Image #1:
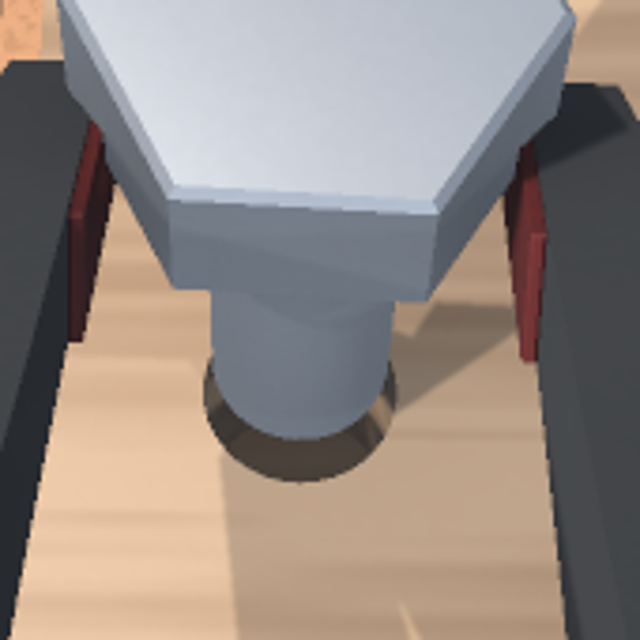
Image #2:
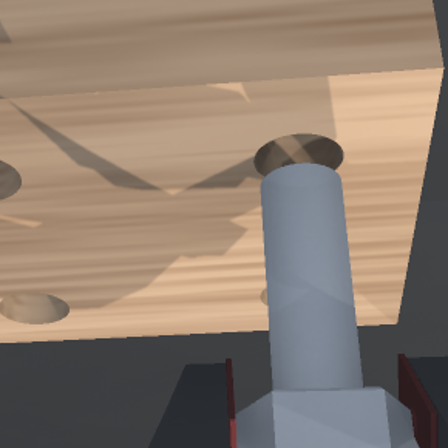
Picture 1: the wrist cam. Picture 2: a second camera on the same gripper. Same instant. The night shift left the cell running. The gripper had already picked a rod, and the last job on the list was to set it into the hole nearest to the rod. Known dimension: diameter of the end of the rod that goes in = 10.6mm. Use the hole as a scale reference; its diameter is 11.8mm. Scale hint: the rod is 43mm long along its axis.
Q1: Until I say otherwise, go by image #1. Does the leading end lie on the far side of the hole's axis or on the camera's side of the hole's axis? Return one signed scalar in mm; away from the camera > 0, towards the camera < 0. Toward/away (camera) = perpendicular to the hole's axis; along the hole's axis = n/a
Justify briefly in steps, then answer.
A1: Image #1: leading end at (300, 356), hole at (299, 391)
Image #2: leading end at (300, 185), hole at (298, 159)
Let g be the gap along the axis, d the offset away from image #1's camera, and s the offset to the right in image #1
s ≈ -0.1 mm
In image #1 it looks 2.1 mm out along the axis: 0.37 g + 0.93 d = 2.1
In image #2 it looks 3.4 mm out along the axis: 0.84 g + 0.55 d - 0.05 s = 3.4
Solving: g = 3.5 mm, d = 0.9 mm
=> 0.9
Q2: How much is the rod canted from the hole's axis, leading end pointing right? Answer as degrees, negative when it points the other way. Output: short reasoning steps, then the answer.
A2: Leading end at (300, 356)
30 mm back along its center line: (310, 128)
If it were straight, that would be at (308, 129)
The difference has a component of 1.3 px right
At about 19.9 px/mm, that's 1.3 / 19.9 = 0.1 mm
Its tail end leans asin(0.1 / 30) = 0° that way
=> 0
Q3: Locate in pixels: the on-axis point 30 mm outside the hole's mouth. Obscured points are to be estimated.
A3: (308, 174)
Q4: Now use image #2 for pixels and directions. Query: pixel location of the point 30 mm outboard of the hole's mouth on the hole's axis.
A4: (316, 370)
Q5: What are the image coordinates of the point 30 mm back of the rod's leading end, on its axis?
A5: (318, 401)
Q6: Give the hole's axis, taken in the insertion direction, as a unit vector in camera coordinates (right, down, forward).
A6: [0.00, -0.86, 0.51]
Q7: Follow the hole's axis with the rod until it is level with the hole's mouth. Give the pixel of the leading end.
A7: (298, 162)
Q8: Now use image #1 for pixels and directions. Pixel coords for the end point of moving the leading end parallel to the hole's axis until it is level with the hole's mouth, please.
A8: (299, 379)
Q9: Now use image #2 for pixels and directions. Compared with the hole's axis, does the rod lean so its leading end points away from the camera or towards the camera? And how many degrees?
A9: 0°
